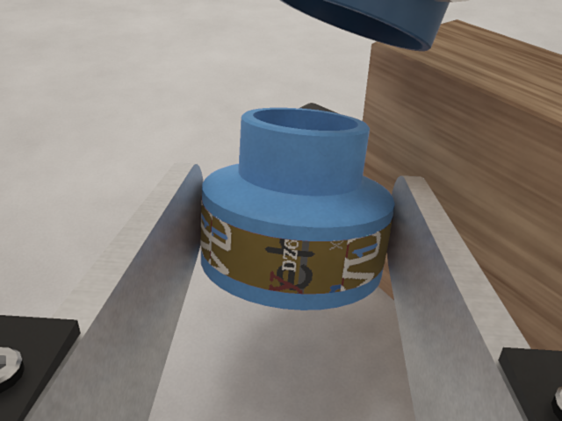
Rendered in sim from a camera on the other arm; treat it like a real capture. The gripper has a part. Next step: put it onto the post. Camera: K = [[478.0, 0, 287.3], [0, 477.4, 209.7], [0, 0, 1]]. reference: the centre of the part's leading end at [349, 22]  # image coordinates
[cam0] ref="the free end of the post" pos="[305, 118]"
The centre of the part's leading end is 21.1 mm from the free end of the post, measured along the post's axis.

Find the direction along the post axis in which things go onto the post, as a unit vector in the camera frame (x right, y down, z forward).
[-0.09, 0.93, 0.36]

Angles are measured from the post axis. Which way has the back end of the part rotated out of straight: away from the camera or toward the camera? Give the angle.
Away from the camera, 6°

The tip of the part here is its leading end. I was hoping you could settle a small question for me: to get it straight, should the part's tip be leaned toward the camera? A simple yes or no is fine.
No

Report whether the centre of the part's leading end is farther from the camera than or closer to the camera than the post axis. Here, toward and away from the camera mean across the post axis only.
closer

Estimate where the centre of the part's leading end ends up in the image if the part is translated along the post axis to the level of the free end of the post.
[336, 126]

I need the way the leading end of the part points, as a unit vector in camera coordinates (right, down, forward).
[-0.33, 0.91, 0.26]

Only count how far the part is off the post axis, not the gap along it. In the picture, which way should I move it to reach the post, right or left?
left

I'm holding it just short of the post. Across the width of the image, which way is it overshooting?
To the right.

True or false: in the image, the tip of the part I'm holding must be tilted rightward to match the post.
True

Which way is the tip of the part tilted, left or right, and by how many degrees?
Left, 14 degrees
